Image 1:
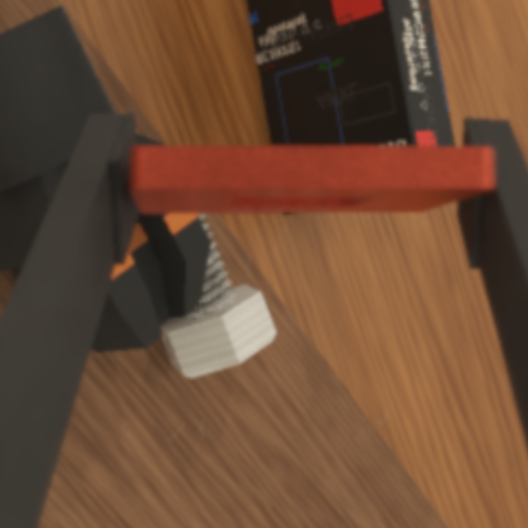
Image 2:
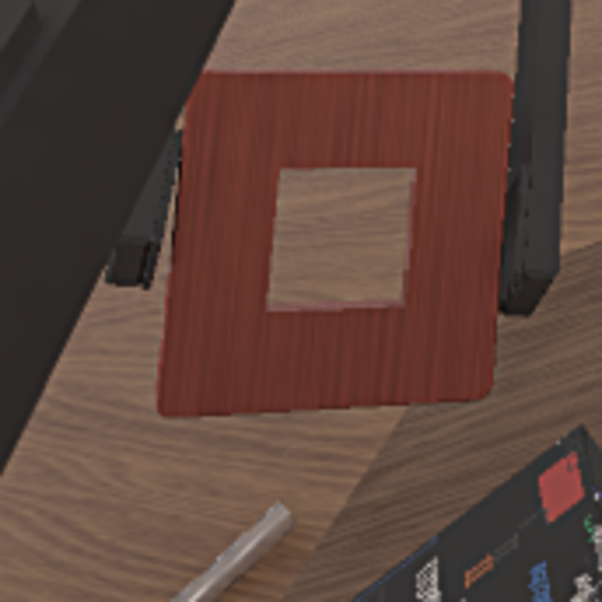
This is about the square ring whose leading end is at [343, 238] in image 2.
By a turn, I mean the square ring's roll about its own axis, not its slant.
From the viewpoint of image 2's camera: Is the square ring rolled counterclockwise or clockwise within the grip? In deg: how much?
6.1° counterclockwise
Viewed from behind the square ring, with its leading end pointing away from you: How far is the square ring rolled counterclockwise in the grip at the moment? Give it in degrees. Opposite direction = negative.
-6.1
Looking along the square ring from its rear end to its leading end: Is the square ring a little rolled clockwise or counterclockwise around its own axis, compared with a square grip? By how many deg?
6.1° clockwise
